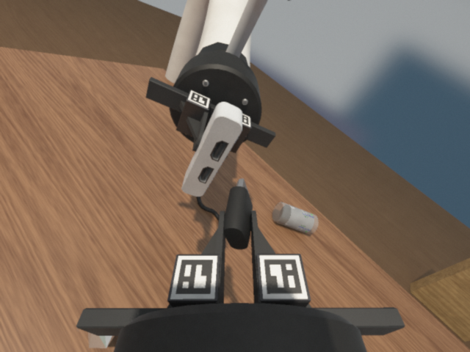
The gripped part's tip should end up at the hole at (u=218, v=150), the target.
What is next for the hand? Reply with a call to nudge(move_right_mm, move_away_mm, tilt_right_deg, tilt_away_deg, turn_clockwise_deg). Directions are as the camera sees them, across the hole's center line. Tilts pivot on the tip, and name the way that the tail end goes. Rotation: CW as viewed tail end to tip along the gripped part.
nudge(-16.4, -11.3, 6, 2, 42)

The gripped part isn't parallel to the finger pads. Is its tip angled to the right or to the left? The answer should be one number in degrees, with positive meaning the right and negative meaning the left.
7
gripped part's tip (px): (243, 187)
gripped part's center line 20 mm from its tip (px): (239, 213)
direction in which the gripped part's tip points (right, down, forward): [0.13, -0.67, 0.74]
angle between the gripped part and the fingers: 8°
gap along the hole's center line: 18.6 mm
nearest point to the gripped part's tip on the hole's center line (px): (215, 171)
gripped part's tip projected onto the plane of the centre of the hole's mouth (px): (243, 166)
